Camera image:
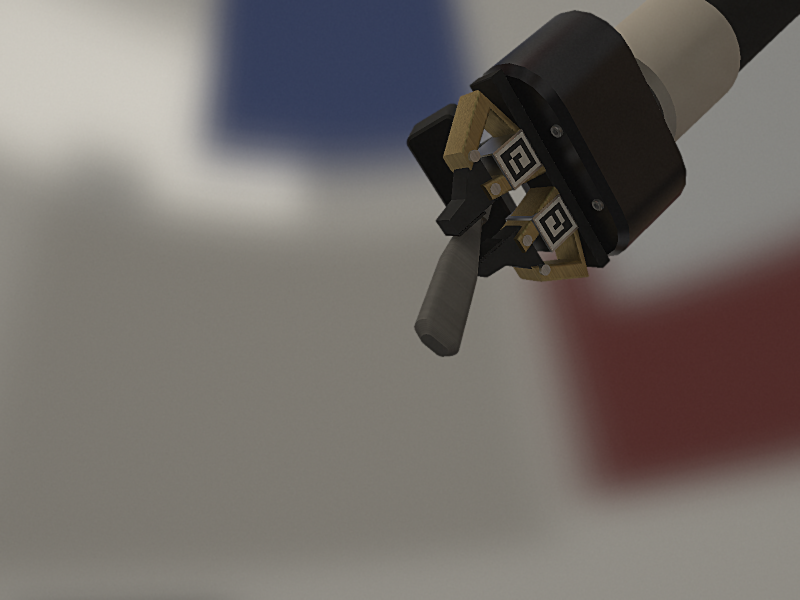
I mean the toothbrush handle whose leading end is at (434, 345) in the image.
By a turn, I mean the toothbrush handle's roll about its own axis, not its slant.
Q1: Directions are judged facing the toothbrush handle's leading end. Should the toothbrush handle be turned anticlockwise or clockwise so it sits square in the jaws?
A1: Clockwise
